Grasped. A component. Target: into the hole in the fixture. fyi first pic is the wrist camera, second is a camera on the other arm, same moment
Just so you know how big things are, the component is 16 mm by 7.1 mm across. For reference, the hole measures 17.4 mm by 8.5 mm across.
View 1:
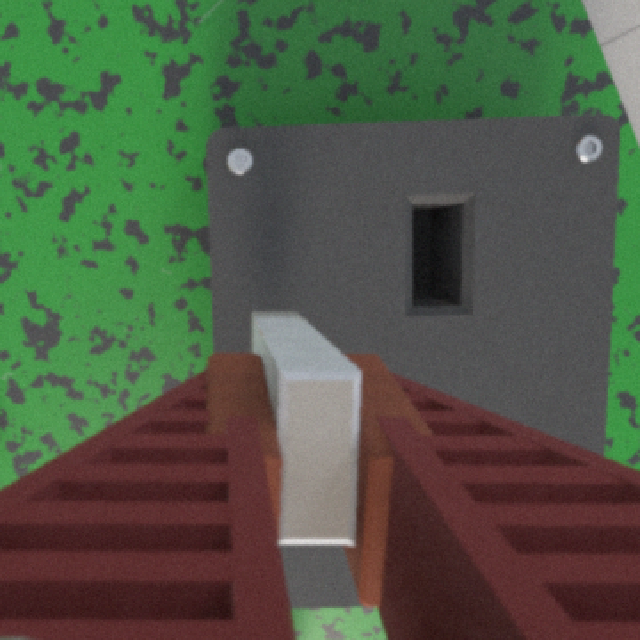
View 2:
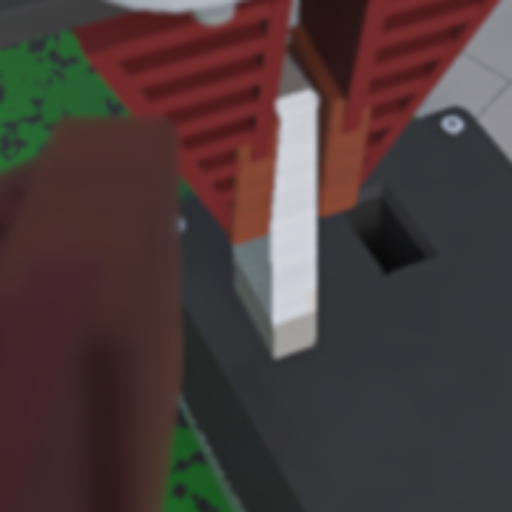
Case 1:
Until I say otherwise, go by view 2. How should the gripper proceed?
Turn the component 2.2° counterclockwise, as seen from its tail end. Move the component 18 mm right and 28 mm away from the camera. Then push it straight in.
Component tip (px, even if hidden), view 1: (272, 360)
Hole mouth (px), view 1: (439, 255)
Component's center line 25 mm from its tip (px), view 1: (286, 391)
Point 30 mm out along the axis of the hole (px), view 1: (508, 260)
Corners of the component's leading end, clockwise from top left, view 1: (256, 316), (291, 316), (289, 404), (254, 404)
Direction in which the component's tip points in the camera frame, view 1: [0.01, -0.15, 0.99]
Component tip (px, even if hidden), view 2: (274, 319)
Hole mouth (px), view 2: (383, 228)
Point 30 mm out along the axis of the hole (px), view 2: (389, 105)
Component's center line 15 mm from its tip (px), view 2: (273, 258)
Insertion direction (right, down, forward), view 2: [0.01, 0.72, 0.69]
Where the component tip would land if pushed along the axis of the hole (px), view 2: (275, 348)
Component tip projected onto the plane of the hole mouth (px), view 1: (269, 353)
